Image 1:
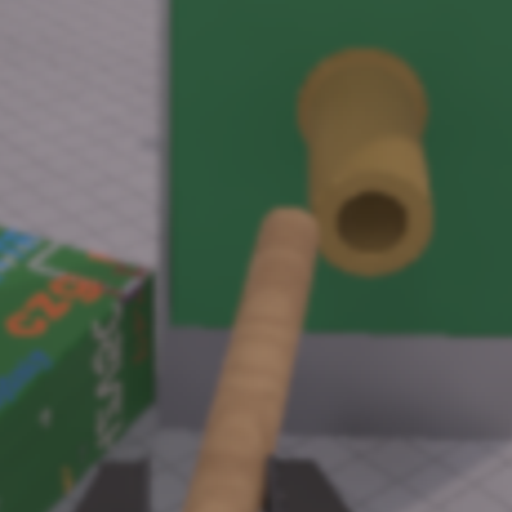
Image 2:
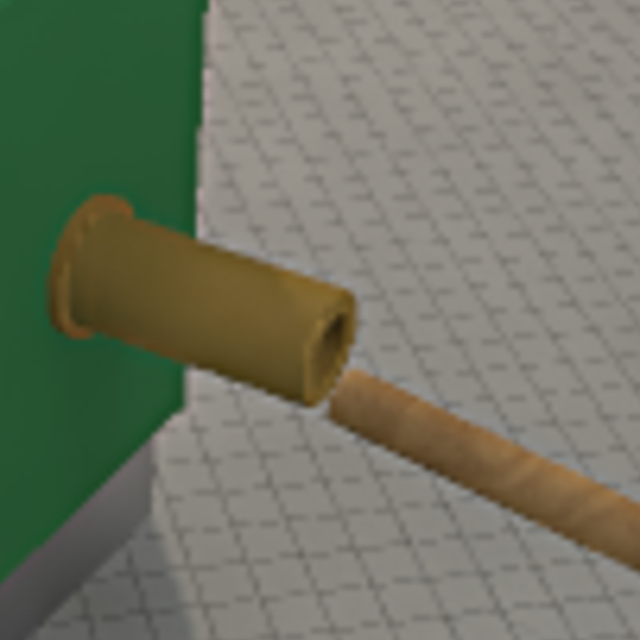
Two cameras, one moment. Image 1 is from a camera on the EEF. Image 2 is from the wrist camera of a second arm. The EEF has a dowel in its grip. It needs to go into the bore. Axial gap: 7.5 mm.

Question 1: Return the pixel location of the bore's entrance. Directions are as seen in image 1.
(371, 224)
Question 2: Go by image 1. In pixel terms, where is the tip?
(290, 233)
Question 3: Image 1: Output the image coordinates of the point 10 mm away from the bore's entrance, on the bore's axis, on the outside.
(374, 259)
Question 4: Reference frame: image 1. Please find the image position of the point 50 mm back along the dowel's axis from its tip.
(231, 472)
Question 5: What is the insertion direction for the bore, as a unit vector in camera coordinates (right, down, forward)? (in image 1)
[0.10, -0.37, 0.93]
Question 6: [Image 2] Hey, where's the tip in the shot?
(343, 394)
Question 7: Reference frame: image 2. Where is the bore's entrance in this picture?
(331, 350)
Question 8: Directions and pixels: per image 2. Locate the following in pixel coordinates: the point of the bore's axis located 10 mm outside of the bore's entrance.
(396, 373)
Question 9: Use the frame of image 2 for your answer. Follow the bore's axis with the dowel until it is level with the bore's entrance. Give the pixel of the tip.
(293, 377)
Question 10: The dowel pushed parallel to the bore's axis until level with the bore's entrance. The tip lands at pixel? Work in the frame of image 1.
(291, 207)
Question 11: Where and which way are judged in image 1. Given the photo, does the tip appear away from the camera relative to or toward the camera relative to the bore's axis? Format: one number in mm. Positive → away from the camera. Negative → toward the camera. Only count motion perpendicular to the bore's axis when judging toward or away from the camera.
-3.2
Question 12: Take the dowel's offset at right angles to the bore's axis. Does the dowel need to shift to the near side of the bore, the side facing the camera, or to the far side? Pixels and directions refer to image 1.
far
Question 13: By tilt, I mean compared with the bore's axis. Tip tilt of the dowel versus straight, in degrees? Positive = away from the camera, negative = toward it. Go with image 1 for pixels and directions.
-2°
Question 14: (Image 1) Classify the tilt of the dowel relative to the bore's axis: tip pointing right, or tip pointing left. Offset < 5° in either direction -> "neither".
Right
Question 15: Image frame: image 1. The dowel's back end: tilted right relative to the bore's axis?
No
